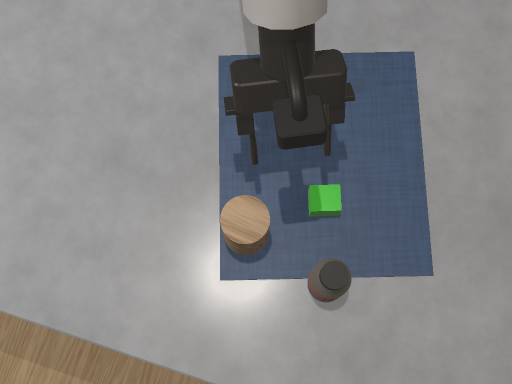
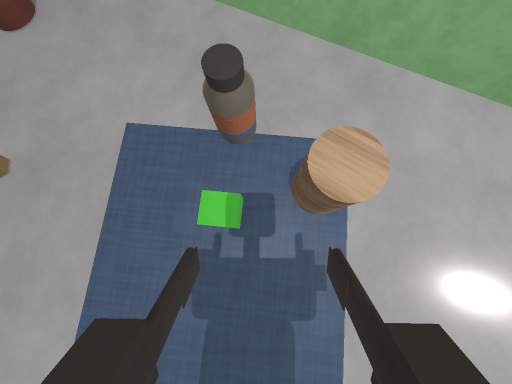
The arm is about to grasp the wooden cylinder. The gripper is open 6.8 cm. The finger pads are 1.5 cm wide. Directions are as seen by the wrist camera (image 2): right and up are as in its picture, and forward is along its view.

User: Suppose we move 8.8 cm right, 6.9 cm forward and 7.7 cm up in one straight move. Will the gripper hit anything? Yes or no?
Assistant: Yes
